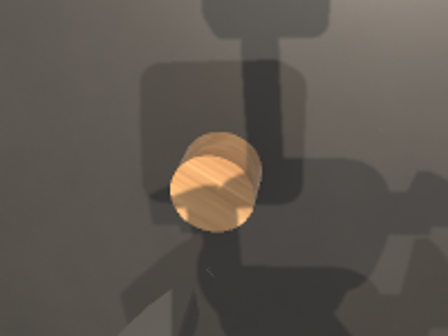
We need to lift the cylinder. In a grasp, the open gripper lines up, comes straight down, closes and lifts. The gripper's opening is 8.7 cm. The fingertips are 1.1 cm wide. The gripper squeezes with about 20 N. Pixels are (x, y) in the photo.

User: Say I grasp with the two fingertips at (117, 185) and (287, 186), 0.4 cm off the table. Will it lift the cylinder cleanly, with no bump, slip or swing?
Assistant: Yes.
